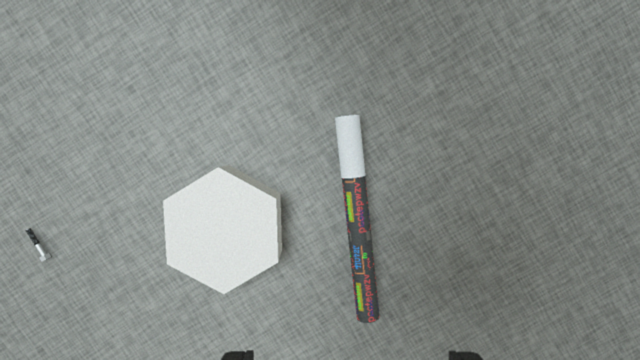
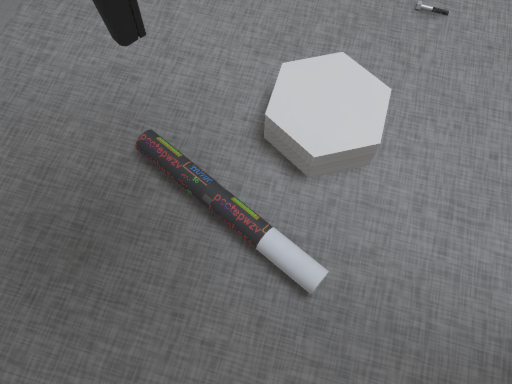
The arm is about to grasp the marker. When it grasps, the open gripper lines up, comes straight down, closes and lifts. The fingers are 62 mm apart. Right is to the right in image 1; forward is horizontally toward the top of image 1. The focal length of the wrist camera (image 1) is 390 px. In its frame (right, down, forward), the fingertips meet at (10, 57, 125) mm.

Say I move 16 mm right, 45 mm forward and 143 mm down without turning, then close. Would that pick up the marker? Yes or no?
Yes
